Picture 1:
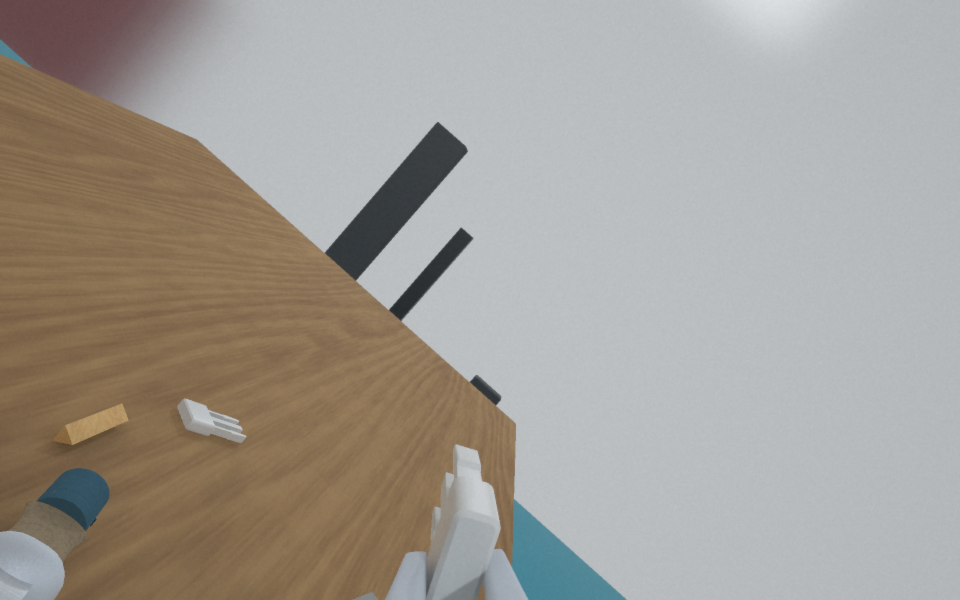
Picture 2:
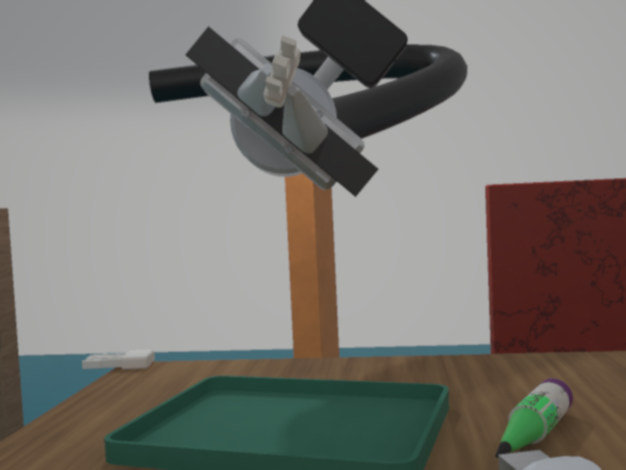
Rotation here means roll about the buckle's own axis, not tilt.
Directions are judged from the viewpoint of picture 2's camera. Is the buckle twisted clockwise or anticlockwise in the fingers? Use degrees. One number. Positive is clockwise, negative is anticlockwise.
-19
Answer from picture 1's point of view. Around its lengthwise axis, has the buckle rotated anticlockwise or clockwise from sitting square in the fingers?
clockwise
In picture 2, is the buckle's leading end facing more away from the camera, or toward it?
toward
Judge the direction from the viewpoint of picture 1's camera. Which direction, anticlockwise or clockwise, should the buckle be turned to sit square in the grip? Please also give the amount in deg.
anticlockwise, 19°
